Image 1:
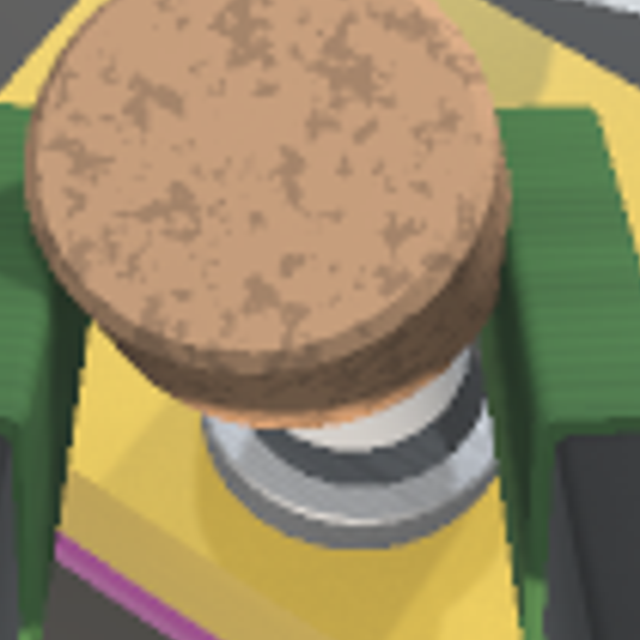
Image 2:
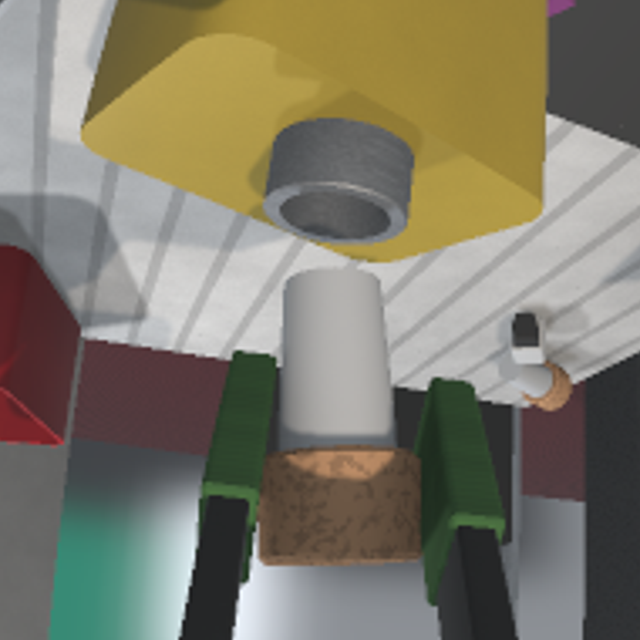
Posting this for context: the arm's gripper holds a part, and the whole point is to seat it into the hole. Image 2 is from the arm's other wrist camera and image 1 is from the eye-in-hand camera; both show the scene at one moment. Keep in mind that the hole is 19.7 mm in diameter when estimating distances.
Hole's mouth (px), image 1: [363, 369]
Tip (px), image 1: [356, 345]
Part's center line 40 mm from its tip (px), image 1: [272, 181]
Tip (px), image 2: [332, 284]
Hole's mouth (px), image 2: [335, 217]
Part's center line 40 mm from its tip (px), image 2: [340, 521]
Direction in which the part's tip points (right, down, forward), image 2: [-0.04, -0.98, 0.21]
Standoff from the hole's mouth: 13 mm
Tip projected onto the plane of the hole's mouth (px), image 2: [341, 214]
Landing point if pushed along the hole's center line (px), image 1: [351, 386]
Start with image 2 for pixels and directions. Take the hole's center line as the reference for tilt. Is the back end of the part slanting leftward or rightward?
It slants rightward.
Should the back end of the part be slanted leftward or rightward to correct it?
It should be slanted leftward.
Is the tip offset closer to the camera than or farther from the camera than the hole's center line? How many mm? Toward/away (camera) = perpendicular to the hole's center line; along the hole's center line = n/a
Closer, 1 mm
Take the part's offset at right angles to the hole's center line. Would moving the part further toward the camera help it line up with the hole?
No
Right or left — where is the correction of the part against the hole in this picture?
Left
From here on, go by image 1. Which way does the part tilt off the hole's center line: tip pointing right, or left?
Right
